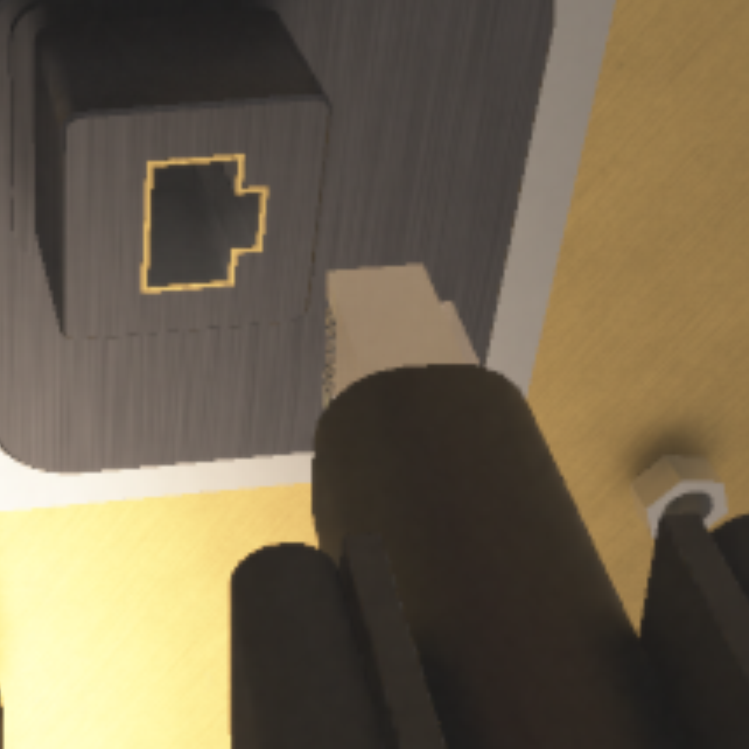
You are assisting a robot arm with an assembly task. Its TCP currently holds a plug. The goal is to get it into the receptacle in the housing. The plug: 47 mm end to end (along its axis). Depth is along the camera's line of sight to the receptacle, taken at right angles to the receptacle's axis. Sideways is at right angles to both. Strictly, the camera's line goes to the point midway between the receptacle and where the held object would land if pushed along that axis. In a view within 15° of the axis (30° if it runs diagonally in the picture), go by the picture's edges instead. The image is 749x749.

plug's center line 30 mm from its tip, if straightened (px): (529, 646)
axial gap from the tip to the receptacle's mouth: 0.0217 m
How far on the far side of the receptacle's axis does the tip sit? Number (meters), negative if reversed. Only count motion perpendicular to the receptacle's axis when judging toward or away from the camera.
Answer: -0.0002
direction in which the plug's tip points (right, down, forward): [0.01, -0.54, 0.84]
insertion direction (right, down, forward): [-0.10, -0.59, 0.80]
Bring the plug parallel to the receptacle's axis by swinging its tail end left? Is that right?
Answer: no
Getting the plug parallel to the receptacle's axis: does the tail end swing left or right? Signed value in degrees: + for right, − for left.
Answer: 5
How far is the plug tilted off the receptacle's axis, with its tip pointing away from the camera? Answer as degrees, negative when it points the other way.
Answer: 6
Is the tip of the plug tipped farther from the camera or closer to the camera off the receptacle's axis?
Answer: farther
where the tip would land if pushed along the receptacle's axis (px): (292, 178)
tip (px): (371, 334)
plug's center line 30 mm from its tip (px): (475, 627)
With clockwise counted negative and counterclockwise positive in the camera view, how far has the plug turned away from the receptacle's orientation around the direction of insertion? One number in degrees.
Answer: +4°
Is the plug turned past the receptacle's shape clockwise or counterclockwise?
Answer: counterclockwise
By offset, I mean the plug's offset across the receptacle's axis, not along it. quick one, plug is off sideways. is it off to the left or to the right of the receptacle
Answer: to the right
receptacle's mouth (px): (191, 225)
